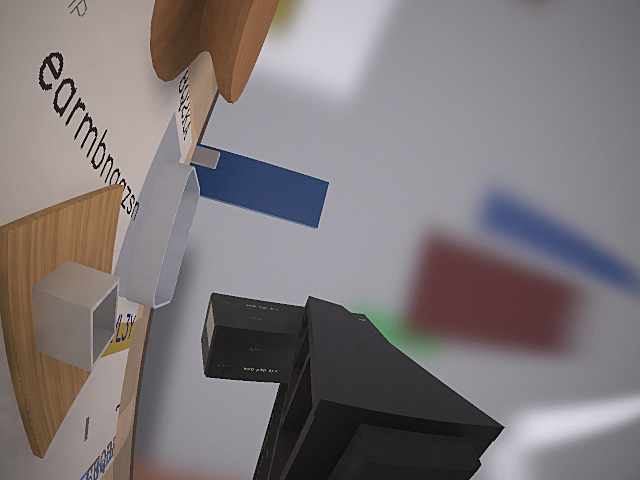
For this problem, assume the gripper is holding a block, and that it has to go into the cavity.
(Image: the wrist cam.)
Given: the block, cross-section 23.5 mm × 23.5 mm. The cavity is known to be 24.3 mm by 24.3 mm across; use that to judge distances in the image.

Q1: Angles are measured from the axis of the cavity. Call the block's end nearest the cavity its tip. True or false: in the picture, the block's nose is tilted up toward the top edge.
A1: False
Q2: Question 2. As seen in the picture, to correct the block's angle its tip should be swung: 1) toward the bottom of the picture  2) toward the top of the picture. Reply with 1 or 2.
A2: 2
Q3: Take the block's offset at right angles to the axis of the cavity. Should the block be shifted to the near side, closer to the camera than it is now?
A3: No
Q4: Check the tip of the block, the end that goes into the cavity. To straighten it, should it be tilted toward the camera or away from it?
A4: Away from it
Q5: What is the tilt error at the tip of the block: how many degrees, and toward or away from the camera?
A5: 9.3° toward the camera
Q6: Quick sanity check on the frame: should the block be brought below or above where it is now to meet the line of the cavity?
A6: Below
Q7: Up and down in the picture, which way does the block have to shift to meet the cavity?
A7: Down
